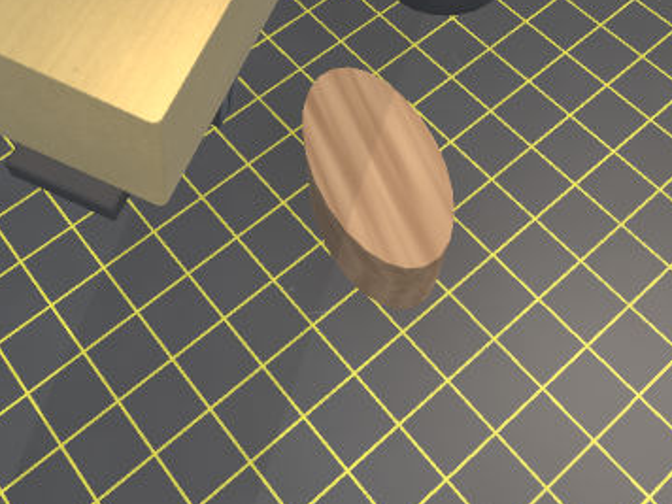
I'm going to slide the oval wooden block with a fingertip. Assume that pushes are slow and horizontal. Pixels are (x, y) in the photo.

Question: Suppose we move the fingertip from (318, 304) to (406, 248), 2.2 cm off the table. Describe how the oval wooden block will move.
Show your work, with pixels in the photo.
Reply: In the photo, it goes mostly right.
The center of mass is at (373, 189).
The push's line passes below the center of mass.
Pushing right, below the center of mass, turns it counterclockwise.
Answer: It slides, and turns counterclockwise by about 35° (seen from above).
